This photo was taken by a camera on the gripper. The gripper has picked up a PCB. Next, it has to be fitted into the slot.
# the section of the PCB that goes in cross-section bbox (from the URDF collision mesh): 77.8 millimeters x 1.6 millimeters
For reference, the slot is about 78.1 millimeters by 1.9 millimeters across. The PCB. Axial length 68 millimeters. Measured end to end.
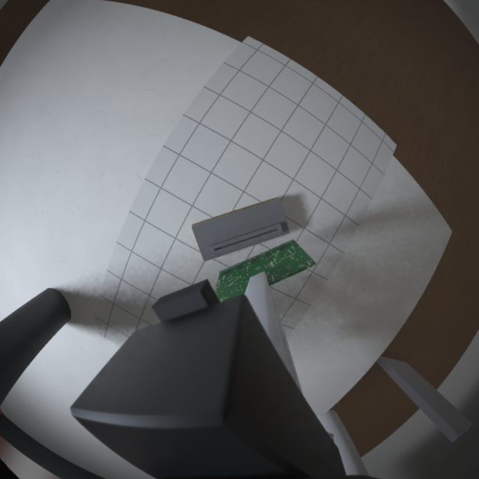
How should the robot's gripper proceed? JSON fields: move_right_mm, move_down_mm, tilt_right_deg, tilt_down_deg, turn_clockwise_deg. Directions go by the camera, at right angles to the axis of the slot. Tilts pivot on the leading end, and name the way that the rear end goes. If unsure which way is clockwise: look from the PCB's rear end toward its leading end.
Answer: {"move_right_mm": -4.3, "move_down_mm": -6.2, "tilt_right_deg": 5, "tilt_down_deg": -1, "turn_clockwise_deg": 7}

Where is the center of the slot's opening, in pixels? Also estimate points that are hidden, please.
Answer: (246, 239)

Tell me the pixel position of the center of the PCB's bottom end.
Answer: (256, 256)

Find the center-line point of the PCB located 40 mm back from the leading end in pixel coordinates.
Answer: (259, 271)

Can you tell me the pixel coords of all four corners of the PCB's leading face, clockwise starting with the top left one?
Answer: (221, 270), (291, 239), (291, 241), (222, 271)

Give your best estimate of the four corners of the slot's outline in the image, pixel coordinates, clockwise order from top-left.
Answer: (215, 248), (276, 228), (277, 230), (216, 250)

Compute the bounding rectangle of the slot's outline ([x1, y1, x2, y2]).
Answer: [215, 228, 277, 250]

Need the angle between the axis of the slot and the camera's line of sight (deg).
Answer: 14 degrees

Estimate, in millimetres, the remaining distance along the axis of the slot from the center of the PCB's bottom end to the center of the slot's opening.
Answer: Hard to tell when looking along the axis: probably 35 to 61 mm. A look from the side would help.

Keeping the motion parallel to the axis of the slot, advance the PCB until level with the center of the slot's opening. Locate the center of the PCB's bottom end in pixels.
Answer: (250, 244)

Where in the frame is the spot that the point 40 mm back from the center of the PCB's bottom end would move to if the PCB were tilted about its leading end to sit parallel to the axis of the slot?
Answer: (264, 270)
